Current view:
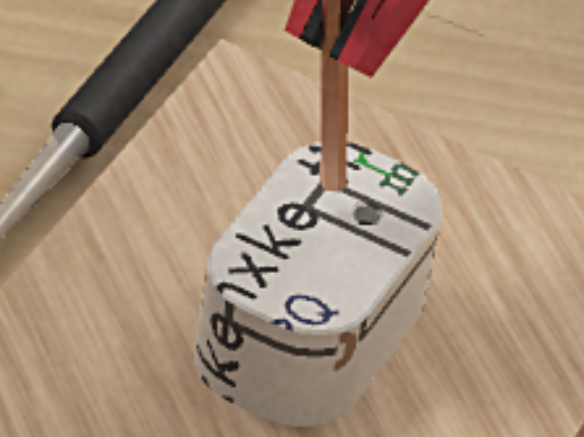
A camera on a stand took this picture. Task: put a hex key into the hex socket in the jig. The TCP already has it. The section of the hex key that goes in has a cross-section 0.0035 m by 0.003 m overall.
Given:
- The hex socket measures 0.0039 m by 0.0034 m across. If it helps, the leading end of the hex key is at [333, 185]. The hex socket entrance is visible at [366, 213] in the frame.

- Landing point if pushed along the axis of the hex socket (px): [329, 210]
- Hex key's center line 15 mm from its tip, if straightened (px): [348, 96]
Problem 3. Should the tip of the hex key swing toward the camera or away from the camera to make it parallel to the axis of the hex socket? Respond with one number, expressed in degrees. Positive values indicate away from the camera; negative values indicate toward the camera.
3
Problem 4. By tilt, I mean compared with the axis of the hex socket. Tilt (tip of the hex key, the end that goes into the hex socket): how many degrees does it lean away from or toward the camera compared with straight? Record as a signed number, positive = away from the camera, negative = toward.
-3°
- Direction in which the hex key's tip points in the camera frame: [0.03, 0.87, 0.49]
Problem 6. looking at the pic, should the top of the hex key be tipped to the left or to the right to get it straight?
right
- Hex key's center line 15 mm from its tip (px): [334, 90]
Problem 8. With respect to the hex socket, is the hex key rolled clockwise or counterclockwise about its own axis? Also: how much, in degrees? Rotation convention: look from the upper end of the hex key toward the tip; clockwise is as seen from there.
Can't tell exactly from this view: somewhere between 46° clockwise and 12° clockwise. I'd look again from closer, or from another side.
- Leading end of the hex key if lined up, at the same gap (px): [370, 188]
